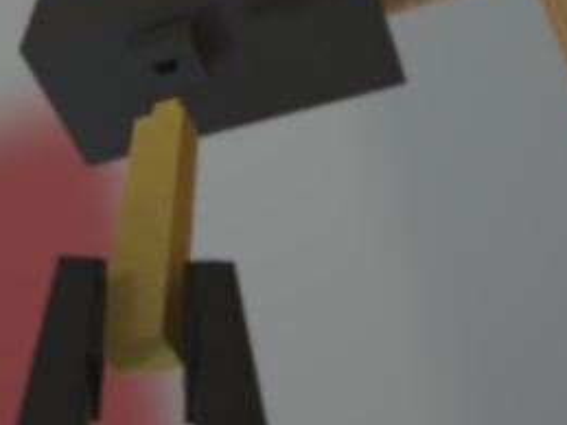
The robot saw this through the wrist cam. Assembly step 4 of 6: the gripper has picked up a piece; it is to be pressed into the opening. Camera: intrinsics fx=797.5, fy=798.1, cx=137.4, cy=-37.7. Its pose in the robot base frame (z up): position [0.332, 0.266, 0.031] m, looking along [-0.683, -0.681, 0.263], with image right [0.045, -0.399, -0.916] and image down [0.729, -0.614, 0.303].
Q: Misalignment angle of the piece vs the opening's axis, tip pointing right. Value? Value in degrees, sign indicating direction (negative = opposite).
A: +1.4

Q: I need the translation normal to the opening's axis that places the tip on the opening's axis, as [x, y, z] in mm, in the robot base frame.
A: [-0.6, 1.6, 0.7]

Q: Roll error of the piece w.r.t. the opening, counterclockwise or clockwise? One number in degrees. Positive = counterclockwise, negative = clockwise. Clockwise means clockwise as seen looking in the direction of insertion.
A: +2.3

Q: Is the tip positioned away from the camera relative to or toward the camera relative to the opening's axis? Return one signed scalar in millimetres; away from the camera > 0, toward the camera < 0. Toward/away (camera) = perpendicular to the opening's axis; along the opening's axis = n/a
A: +1

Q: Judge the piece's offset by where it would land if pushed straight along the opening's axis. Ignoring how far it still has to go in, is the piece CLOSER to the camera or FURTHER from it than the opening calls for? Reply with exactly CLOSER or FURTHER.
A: FURTHER

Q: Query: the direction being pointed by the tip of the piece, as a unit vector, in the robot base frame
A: [-0.95, -0.31, -0.03]
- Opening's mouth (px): [166, 67]
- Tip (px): [169, 105]
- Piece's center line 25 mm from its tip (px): [159, 193]
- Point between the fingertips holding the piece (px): [145, 291]
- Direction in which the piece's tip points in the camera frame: [0.11, -0.51, 0.85]
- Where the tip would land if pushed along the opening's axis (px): [172, 72]
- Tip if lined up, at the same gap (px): [163, 100]
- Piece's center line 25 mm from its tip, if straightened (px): [162, 191]
